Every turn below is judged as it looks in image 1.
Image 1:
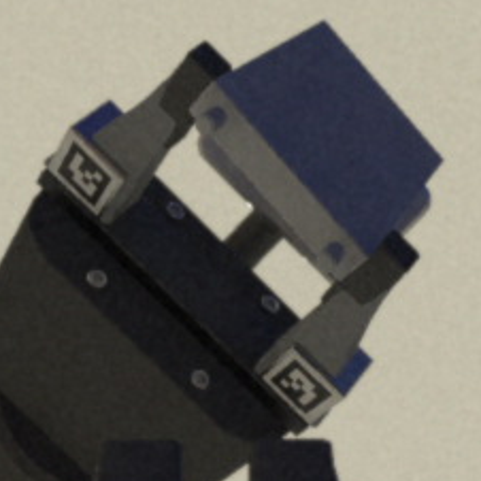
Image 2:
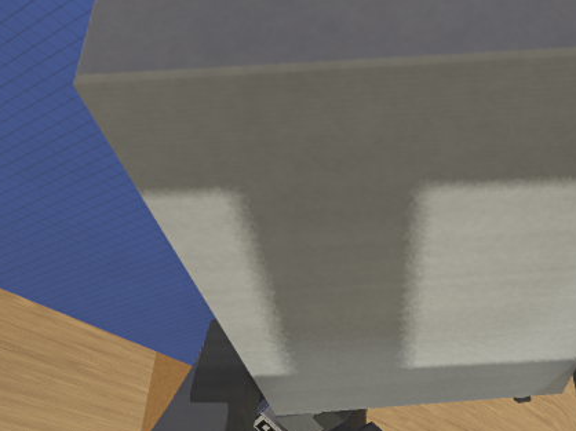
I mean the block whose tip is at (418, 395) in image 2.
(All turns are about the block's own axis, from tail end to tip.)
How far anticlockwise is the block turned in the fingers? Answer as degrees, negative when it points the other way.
-4
